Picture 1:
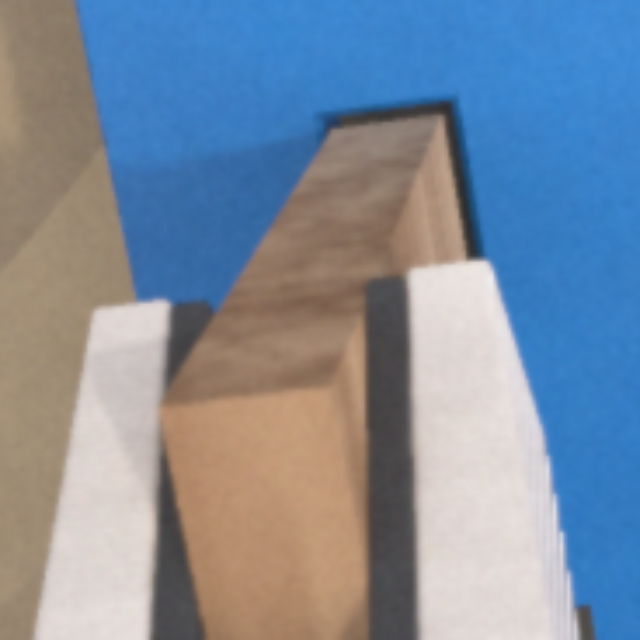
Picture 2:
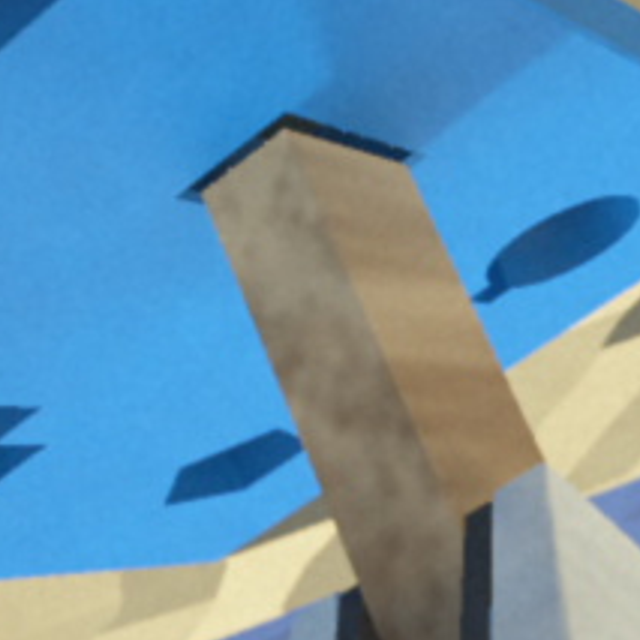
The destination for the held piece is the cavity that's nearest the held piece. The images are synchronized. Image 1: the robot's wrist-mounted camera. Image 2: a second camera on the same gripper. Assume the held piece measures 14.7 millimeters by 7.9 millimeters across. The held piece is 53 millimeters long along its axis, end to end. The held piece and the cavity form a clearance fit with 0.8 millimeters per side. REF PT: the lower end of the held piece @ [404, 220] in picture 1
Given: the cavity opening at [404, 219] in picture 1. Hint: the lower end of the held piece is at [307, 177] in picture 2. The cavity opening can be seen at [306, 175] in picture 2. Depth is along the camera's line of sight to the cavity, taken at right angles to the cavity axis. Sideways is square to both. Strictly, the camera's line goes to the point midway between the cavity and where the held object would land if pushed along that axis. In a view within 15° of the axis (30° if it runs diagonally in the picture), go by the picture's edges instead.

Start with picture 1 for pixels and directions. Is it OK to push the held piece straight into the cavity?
Yes. It's lined up and straight, so push it straight in.
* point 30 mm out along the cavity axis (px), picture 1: [345, 368]
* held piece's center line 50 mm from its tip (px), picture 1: [283, 523]
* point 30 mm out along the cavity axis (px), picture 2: [477, 565]
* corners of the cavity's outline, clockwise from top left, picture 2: [184, 195], [284, 117], [417, 158], [325, 226]
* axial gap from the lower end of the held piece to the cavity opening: 0.2 mm
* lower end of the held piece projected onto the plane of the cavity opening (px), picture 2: [306, 175]
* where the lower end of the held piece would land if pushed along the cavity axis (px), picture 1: [404, 219]
